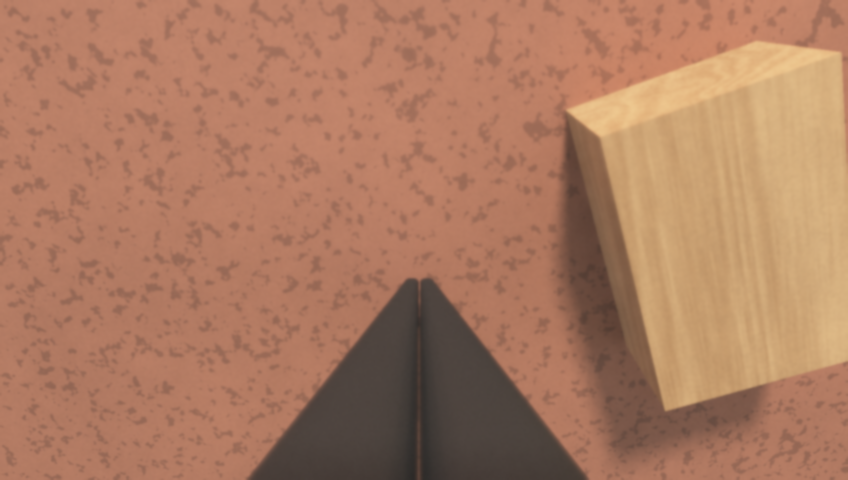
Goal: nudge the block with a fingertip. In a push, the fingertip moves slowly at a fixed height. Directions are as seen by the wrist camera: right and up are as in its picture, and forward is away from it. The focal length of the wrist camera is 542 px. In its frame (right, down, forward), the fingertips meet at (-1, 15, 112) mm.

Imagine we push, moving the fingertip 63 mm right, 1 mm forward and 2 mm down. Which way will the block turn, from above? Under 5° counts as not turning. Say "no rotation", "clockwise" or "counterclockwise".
counterclockwise

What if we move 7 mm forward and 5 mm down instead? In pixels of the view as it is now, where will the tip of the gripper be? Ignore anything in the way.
(419, 331)

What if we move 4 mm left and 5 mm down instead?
(400, 334)
